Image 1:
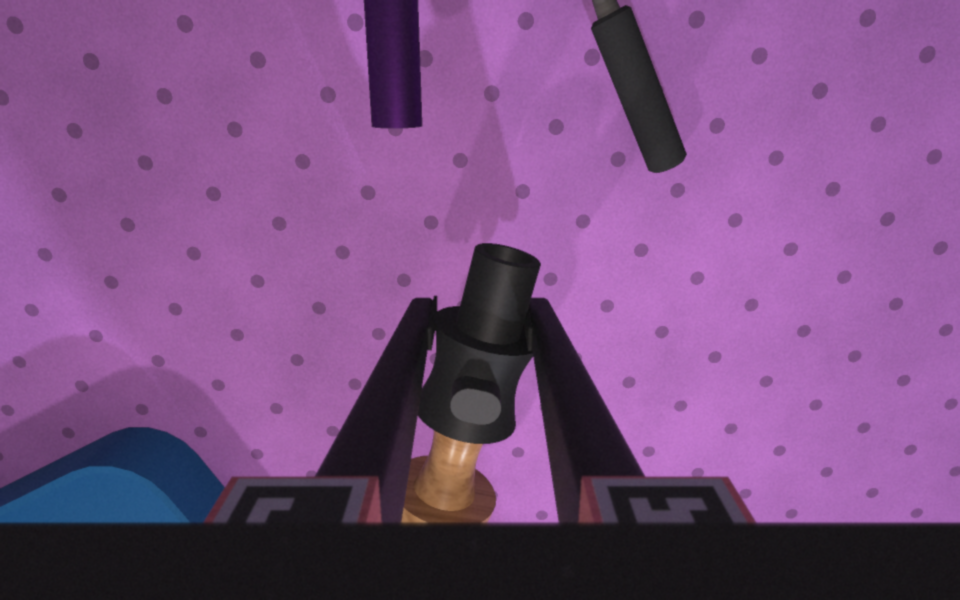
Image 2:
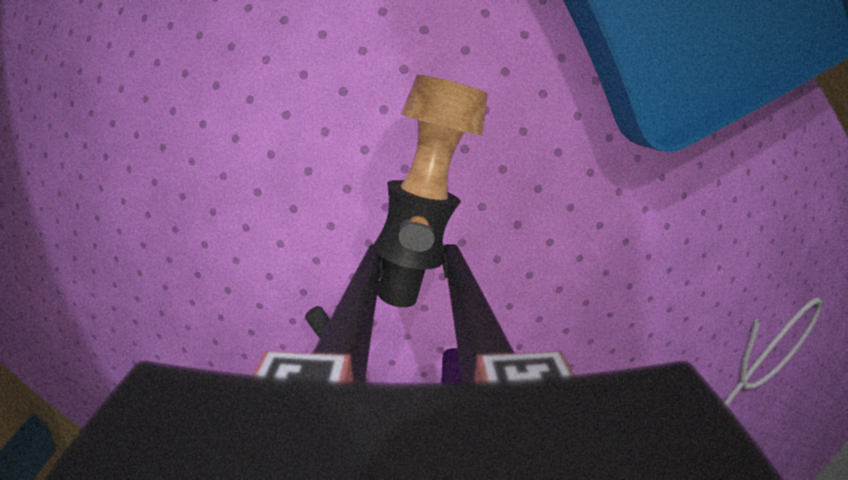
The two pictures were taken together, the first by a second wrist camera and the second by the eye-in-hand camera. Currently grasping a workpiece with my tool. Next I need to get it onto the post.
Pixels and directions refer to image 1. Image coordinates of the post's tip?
[397, 126]

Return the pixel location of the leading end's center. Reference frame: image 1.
[508, 254]

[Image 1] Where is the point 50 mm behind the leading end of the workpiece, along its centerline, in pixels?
[461, 426]

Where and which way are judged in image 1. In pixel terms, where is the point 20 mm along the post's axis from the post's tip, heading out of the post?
[401, 214]

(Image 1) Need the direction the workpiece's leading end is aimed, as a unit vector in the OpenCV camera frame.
[0.24, -0.91, -0.34]

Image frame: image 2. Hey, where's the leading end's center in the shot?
[396, 296]

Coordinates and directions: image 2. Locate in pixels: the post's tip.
[454, 355]

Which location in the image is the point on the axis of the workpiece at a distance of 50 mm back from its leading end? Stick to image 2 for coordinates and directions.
[427, 179]

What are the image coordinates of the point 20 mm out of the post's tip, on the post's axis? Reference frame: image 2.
[457, 317]

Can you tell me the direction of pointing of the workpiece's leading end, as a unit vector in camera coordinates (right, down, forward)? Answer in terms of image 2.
[-0.24, 0.91, 0.35]

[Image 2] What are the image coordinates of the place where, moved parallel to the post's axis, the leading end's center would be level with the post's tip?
[398, 355]

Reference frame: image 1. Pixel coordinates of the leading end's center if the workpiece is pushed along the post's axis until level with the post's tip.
[510, 126]

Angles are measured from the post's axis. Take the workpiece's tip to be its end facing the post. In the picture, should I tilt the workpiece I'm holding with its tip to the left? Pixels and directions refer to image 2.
No

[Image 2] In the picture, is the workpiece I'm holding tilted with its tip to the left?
Yes

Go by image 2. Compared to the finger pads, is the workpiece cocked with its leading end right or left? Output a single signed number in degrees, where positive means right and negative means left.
-14

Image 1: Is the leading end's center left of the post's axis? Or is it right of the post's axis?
Right

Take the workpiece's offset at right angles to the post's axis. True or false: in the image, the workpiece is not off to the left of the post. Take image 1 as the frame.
True
